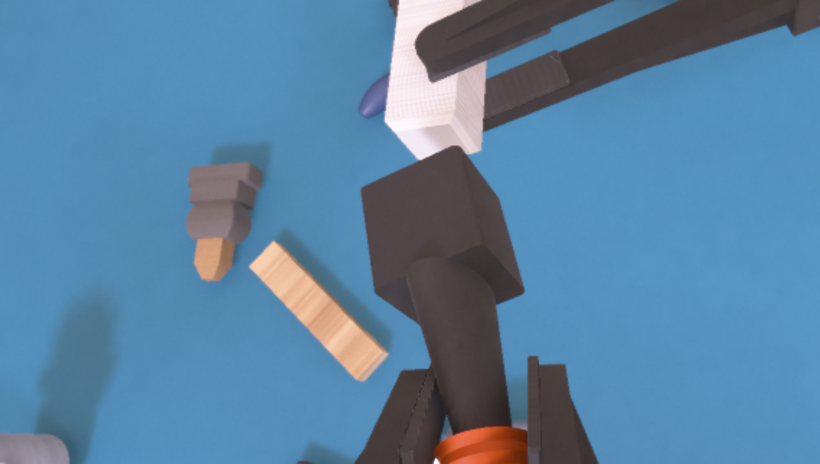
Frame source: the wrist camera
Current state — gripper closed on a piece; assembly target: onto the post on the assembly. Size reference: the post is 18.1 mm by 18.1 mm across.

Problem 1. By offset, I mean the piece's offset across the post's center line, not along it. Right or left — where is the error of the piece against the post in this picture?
Right
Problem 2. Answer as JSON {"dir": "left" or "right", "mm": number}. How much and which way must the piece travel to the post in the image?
{"dir": "left", "mm": 1}
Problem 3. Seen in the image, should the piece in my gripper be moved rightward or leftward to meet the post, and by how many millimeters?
Leftward, 1 mm
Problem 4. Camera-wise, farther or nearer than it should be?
Nearer
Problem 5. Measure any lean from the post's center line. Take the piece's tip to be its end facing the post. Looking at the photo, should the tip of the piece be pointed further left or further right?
It should be pointed further right.
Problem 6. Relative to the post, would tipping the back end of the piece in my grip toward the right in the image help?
No
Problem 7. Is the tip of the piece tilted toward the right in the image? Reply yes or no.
no
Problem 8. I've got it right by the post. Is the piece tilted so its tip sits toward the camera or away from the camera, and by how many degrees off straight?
Tip away from the camera, 14°
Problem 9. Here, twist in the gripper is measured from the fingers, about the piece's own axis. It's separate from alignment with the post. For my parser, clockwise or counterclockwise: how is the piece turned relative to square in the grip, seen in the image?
counterclockwise
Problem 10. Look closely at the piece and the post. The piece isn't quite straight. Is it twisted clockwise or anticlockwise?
anticlockwise
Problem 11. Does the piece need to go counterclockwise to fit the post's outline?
No
